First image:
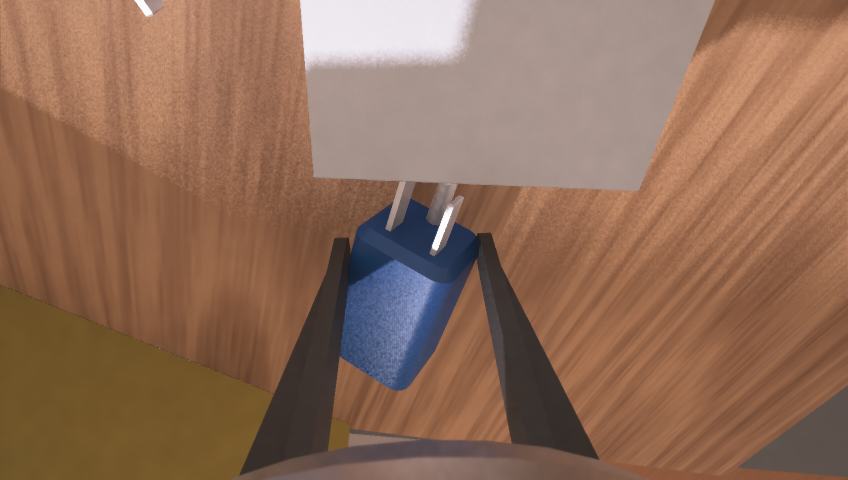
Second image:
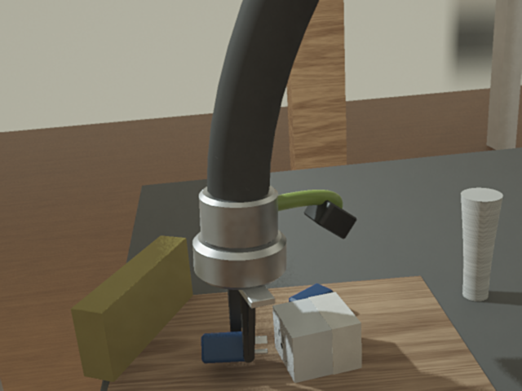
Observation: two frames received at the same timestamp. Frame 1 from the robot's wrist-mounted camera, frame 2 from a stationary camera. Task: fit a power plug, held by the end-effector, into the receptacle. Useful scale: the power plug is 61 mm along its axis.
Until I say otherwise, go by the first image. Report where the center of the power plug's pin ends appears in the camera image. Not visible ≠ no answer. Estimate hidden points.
[442, 180]
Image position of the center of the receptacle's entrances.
[439, 124]
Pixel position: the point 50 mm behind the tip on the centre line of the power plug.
[390, 324]
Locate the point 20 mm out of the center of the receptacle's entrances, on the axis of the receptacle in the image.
[432, 199]
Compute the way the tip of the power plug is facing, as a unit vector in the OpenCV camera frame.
[0.28, -0.78, -0.56]
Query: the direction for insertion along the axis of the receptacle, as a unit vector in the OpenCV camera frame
[0.07, -0.78, -0.62]
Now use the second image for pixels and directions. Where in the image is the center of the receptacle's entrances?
[281, 340]
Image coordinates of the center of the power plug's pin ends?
[267, 344]
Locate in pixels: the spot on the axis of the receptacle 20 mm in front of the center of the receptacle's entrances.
[260, 344]
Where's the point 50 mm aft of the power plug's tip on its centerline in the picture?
[213, 347]
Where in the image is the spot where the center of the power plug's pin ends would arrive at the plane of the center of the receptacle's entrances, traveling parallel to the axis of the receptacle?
[281, 341]
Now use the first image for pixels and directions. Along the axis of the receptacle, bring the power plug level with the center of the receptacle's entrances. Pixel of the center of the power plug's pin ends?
[448, 124]
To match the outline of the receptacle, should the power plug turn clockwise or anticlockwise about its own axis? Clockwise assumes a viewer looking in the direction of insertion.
clockwise
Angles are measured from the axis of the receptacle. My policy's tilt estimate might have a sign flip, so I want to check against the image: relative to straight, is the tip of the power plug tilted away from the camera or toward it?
The tip is tilted away from the camera.
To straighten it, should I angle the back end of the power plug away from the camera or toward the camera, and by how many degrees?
Away from the camera, 4 degrees
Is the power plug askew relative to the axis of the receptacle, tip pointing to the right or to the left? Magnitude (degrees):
right, 12 deg
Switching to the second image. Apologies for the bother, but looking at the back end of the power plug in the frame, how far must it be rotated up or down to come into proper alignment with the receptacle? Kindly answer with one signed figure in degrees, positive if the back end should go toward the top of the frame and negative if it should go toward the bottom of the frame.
-9°
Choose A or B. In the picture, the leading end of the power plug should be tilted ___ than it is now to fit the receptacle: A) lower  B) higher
B
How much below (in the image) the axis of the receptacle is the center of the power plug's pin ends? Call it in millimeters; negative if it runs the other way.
1
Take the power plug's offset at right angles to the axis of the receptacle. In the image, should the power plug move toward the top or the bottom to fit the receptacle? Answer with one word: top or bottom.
top
